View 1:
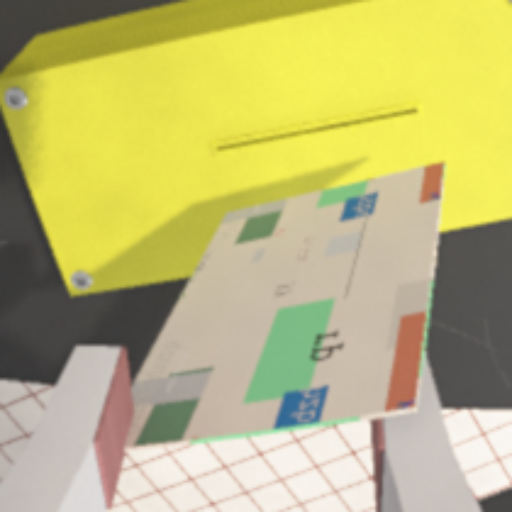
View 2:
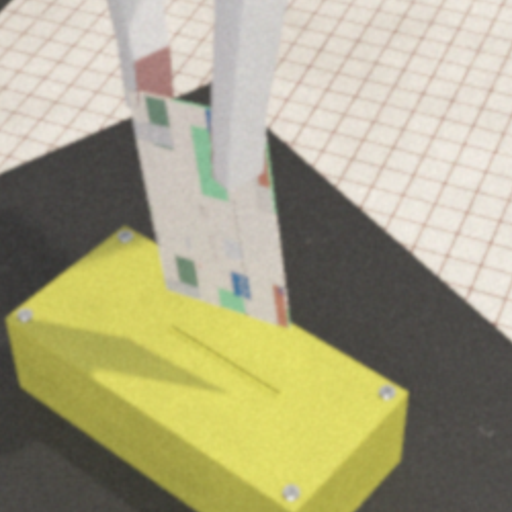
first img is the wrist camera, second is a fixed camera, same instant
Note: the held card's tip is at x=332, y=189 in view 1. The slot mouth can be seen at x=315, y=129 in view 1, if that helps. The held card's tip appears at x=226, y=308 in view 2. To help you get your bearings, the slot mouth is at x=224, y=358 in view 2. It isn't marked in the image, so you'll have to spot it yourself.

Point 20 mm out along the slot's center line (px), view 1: x=315, y=162
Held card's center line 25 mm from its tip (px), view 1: x=314, y=242
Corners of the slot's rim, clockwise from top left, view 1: x=218, y=146, x=413, y=108, x=414, y=113, x=220, y=151
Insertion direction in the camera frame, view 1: [0.00, -0.40, 0.92]
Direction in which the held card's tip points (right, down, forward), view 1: [0.17, -0.39, 0.90]
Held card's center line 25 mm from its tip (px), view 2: x=217, y=253
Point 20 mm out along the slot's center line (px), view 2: x=223, y=323
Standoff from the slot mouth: 32.6 mm
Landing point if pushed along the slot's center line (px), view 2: x=229, y=366
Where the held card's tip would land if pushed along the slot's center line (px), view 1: x=331, y=133
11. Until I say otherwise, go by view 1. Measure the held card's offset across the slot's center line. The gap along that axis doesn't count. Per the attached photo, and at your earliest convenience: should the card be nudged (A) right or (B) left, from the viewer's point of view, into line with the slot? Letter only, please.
B
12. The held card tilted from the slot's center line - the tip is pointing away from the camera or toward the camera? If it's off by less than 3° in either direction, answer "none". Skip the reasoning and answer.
none
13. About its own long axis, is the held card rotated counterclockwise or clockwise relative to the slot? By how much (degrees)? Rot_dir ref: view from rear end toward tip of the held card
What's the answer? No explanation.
7° counterclockwise
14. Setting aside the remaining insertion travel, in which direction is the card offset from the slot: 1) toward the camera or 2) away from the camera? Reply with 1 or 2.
2
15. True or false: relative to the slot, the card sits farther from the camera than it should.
True
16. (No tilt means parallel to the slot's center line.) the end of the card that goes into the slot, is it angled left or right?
right
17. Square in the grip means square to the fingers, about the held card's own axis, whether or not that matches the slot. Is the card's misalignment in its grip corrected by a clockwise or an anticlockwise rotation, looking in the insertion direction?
Clockwise
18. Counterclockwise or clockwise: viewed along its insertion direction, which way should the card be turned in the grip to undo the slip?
It should be turned clockwise in the grip.
